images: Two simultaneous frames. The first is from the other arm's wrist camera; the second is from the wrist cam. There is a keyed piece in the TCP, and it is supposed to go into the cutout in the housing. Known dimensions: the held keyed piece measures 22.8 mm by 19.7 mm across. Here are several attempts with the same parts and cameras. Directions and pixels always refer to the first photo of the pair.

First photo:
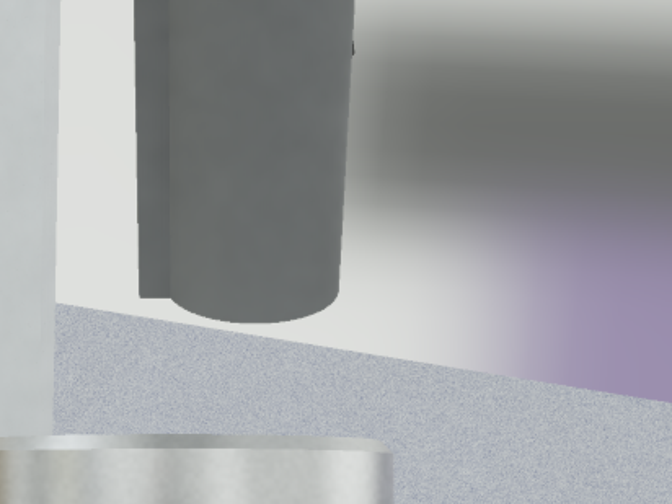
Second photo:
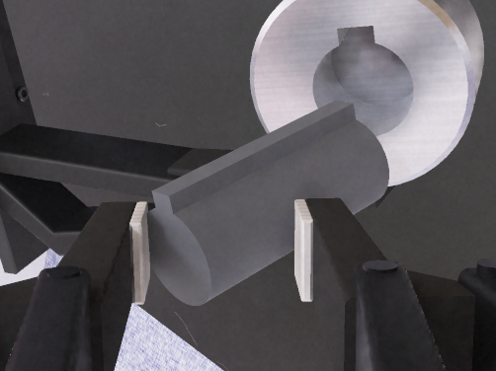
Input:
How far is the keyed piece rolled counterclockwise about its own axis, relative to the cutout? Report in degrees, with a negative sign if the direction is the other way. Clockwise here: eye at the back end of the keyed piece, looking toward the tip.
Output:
2

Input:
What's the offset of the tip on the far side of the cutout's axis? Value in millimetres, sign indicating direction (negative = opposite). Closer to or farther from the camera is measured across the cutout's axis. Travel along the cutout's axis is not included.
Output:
1

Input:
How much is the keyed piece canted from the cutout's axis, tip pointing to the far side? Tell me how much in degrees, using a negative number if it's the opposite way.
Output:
31
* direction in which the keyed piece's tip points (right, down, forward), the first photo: [0.01, 0.83, 0.56]
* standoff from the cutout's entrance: 18 mm

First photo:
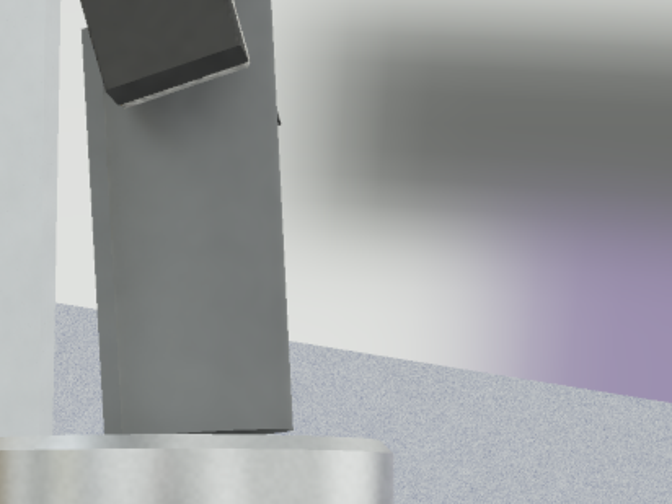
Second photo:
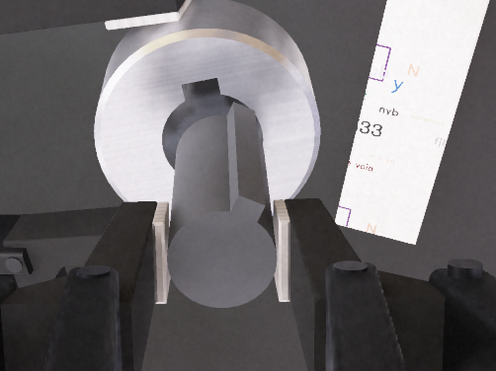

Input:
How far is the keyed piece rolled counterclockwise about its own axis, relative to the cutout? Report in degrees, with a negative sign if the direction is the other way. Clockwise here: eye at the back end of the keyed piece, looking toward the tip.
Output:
-35

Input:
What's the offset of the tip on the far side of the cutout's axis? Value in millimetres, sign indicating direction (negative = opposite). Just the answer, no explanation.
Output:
1

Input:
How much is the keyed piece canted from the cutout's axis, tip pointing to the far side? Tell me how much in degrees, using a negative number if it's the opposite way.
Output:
0
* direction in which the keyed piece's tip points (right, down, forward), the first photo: [0.05, 1.00, 0.05]
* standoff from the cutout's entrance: 1 mm

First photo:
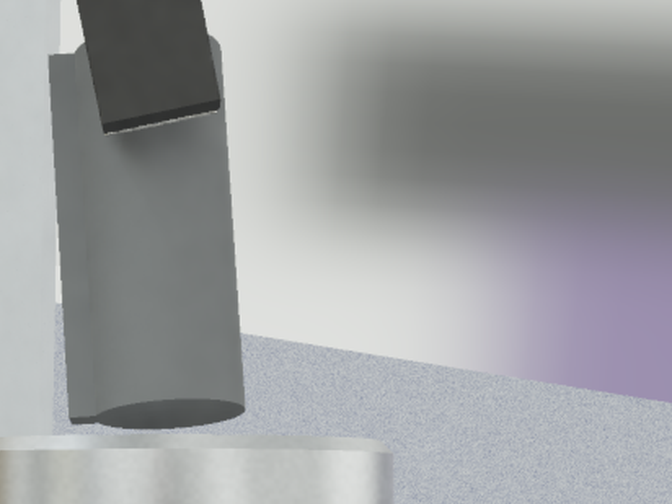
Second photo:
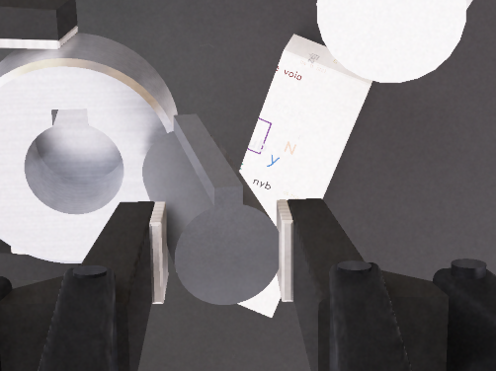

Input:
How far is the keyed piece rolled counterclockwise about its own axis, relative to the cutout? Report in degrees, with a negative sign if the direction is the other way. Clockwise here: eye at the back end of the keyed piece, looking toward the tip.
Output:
-1

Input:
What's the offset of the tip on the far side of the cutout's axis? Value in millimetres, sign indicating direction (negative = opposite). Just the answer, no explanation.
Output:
25

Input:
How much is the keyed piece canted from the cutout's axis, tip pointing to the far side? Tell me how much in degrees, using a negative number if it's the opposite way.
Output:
-8
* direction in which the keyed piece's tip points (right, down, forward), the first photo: [0.06, 0.99, -0.09]
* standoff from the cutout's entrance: 4 mm

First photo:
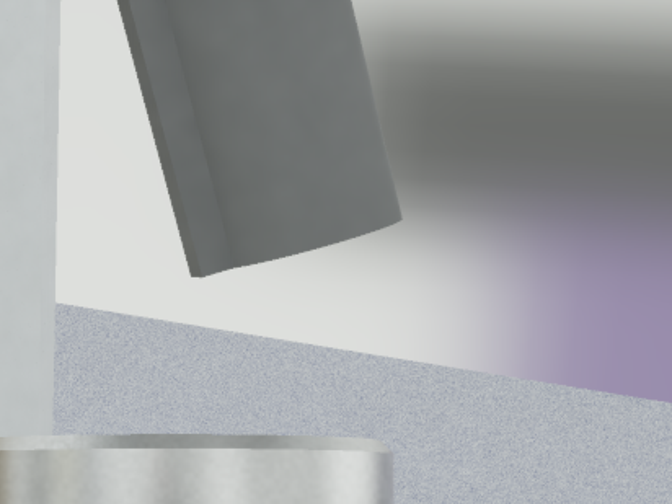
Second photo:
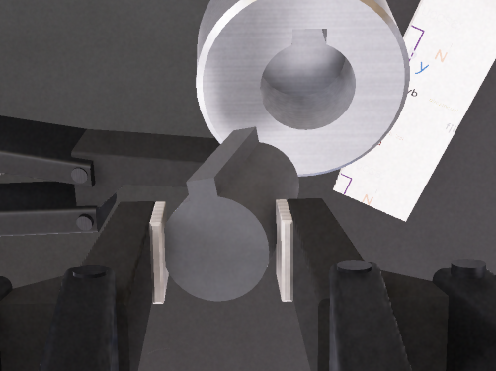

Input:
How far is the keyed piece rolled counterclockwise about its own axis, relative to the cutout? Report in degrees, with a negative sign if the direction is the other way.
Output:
12

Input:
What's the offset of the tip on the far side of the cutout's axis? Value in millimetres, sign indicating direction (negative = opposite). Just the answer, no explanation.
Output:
-12

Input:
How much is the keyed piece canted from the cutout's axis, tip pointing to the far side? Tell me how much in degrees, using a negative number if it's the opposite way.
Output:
12
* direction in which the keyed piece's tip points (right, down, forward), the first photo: [0.27, 0.93, 0.24]
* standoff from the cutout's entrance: 21 mm

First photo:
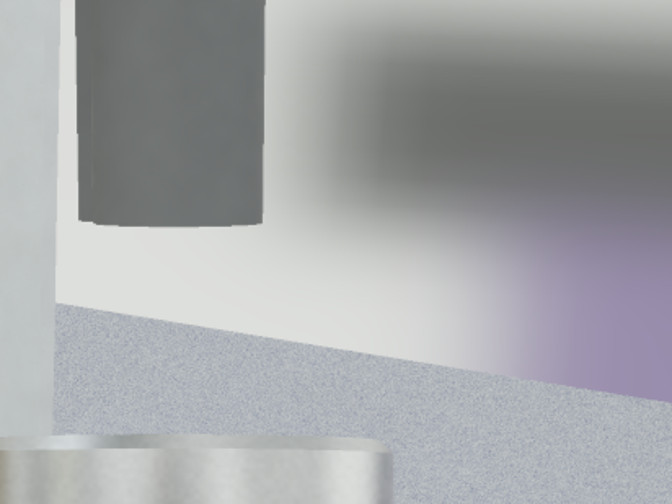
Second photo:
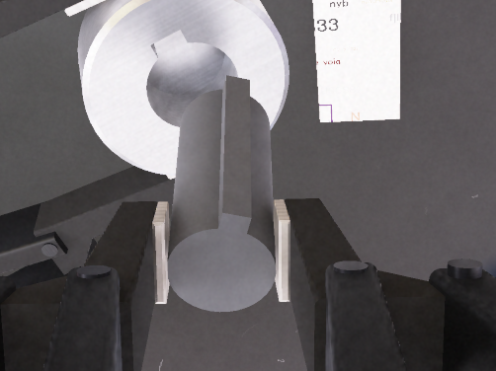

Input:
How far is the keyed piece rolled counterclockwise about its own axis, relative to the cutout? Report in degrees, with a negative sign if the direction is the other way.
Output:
-38

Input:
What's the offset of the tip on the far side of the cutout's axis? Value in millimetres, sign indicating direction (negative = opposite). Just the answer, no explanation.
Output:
4

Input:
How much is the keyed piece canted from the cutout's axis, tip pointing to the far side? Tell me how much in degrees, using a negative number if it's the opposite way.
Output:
12
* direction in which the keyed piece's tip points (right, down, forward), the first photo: [0.00, 0.97, 0.26]
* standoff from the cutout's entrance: 25 mm
